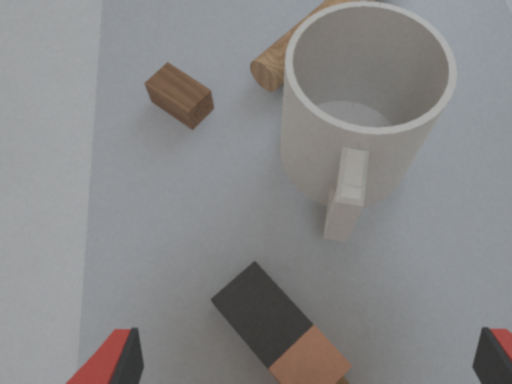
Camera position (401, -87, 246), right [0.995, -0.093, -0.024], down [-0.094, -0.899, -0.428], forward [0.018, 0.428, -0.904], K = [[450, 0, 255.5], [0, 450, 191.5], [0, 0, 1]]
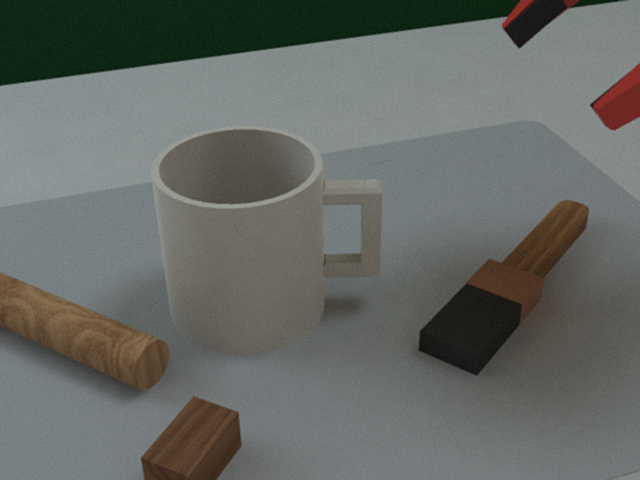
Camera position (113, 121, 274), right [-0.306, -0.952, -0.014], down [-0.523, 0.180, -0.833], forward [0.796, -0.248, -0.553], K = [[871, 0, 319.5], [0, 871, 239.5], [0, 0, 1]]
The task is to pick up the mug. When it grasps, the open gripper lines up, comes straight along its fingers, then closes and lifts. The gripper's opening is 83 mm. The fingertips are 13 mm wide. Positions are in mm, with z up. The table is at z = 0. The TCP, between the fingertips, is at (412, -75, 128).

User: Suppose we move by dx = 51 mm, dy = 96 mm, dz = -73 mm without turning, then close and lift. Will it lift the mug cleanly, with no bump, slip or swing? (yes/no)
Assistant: yes

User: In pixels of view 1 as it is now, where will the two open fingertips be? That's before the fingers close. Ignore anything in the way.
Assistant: (285, 149) and (456, 147)

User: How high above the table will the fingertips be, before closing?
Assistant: 55 mm

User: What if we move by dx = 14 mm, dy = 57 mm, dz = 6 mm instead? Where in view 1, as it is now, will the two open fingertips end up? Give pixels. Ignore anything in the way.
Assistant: (188, 137) and (473, 134)

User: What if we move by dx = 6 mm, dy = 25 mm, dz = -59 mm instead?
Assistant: (195, 297) and (407, 297)

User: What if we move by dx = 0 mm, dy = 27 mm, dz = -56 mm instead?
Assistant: (179, 292) and (393, 291)

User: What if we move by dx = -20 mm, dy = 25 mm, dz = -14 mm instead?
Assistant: (87, 273) and (365, 272)
